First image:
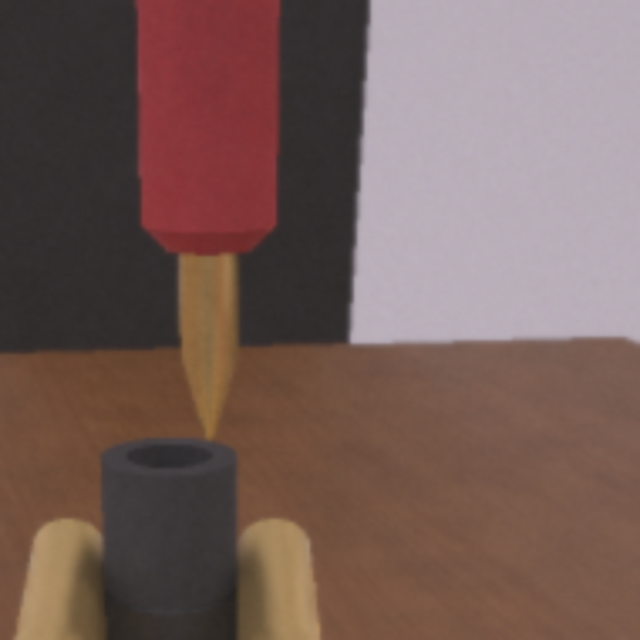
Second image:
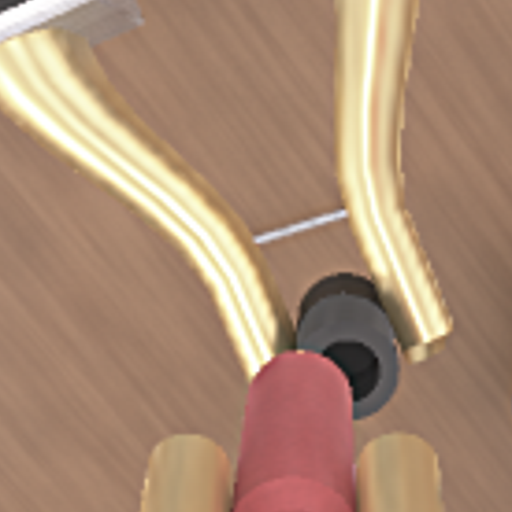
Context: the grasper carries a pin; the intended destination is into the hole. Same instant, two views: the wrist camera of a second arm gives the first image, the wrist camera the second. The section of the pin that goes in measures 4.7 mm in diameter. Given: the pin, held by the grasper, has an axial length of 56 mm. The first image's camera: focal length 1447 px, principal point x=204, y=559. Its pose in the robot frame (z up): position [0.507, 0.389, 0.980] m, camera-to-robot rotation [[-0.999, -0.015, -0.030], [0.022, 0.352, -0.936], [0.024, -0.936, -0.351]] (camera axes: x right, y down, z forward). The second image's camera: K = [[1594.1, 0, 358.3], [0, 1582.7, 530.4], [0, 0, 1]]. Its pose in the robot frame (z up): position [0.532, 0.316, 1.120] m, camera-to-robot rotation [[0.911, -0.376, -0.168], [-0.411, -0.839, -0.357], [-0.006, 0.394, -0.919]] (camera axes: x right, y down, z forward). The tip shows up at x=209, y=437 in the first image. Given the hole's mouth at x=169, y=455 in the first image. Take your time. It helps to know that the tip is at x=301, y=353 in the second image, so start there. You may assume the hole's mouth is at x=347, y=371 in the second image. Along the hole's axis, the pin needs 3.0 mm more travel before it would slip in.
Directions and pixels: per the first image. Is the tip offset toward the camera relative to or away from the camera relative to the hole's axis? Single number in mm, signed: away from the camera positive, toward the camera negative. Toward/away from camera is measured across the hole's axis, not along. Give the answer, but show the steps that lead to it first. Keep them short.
The first image: tip at x=209, y=437, hole at x=169, y=455
The second image: tip at x=301, y=353, hole at x=347, y=371
Let g be the gap along the axis, d the offset away from the first image's camera, and s the offset to the right in the first image
s ≈ 3.5 mm
In the first image it looks 1.5 mm out along the axis: 0.96 g + 0.28 d = 1.5
In the second image it looks -2.4 mm out along the axis: 0.29 g + 0.89 d + 0.34 s = -2.4
Solving: g = 3.0 mm, d = -5.0 mm
Answer: -5.0

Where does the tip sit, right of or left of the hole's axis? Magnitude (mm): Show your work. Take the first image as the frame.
Tip at x=209, y=437, hole at x=169, y=455
Gap along the axis ≈ 3.0 mm
Pushed straight in, it lands at x=209, y=471
Its miss has a component of 40.6 px right
Scale that way ≈ 11.56 px/mm
Offset = 40.6 / 11.56 = 3.5 mm
Answer: Right, 3.5 mm

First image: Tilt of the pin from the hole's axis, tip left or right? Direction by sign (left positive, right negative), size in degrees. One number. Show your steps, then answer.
Tip at x=209, y=437
30 mm back along its center line: x=208, y=61
If it were straight, that would be at x=208, y=61
The difference has a component of 0.1 px left
At about 12.99 px/mm, that's 0.1 / 12.99 = 0.0 mm
Its rear end leans asin(0.0 / 30) = 0° that way
Answer: 0
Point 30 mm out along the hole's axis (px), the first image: x=164, y=99
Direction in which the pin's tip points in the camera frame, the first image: [0.01, 0.94, 0.35]
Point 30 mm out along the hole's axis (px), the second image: x=352, y=460
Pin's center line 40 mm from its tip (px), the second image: x=296, y=476
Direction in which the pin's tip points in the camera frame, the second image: [-0.02, -0.38, 0.92]
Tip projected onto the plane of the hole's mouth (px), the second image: x=301, y=345
